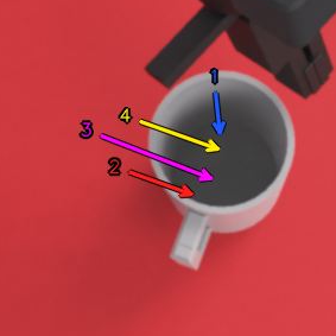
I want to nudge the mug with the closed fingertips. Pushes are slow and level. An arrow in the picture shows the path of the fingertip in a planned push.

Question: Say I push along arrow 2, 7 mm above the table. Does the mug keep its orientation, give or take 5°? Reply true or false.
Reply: false
